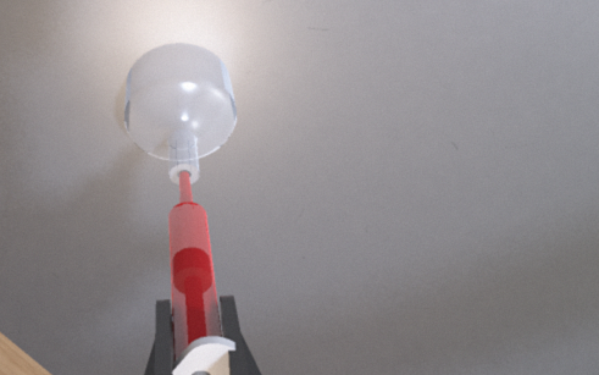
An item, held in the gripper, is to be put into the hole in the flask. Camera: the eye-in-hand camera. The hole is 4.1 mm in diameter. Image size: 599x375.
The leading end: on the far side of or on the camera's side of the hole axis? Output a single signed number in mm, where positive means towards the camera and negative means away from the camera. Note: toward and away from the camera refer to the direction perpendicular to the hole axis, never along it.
3
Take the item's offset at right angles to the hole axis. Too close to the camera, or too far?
Too close.
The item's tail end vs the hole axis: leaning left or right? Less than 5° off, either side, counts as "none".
none
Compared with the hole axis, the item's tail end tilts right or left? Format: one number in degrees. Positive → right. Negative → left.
0
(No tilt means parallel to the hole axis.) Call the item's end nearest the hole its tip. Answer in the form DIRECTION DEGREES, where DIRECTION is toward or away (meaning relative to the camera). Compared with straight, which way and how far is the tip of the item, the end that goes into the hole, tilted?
away 8
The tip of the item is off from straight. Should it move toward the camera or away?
toward
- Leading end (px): (184, 175)
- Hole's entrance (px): (184, 174)
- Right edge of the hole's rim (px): (191, 174)
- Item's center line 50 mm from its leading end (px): (196, 324)
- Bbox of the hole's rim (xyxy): [177, 169, 191, 179]
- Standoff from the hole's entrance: 3 mm
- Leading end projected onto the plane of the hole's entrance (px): (183, 168)
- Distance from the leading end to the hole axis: 3 mm
